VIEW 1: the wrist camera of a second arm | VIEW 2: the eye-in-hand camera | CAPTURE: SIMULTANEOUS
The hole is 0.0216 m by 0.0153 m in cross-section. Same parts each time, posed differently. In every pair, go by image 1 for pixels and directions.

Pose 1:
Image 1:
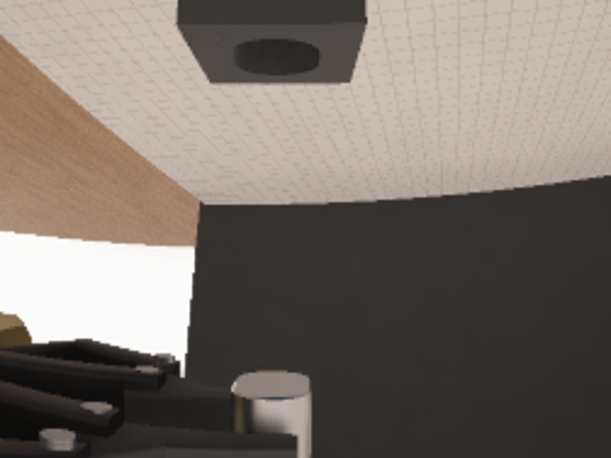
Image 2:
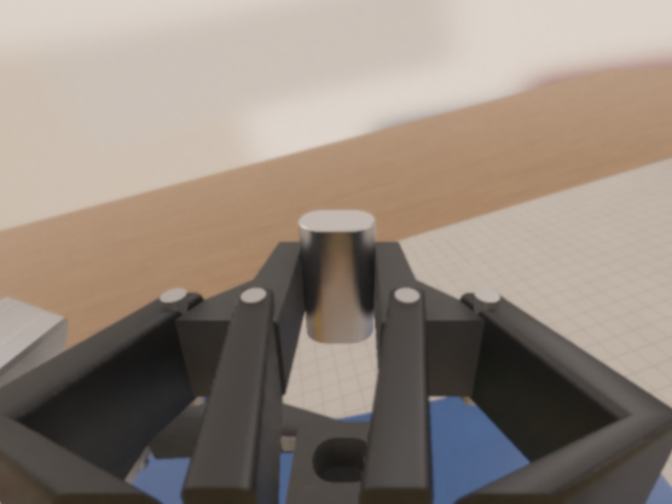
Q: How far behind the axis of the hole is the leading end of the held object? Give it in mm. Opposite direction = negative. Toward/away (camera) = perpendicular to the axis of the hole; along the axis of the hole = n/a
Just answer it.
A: 0.0
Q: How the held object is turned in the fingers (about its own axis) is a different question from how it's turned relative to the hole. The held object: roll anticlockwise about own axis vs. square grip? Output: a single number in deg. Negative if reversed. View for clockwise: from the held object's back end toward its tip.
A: 0
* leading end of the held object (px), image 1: (272, 383)
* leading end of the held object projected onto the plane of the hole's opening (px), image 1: (276, 58)
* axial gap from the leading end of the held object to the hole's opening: 55.9 mm

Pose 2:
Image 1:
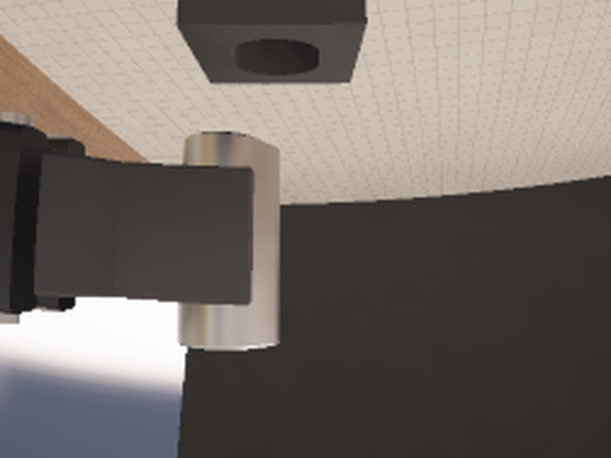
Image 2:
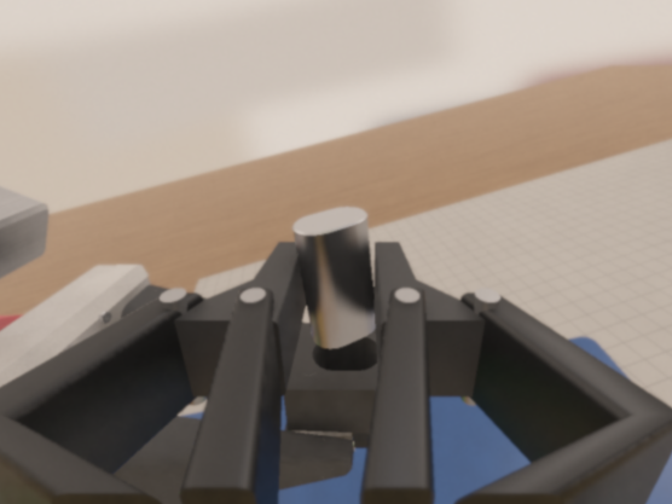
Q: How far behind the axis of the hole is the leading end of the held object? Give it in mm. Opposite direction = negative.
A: 0.6
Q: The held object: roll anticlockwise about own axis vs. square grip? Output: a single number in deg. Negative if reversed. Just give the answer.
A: 28
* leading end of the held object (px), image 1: (233, 144)
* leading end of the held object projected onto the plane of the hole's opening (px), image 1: (236, 59)
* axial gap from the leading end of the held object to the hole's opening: 15.3 mm
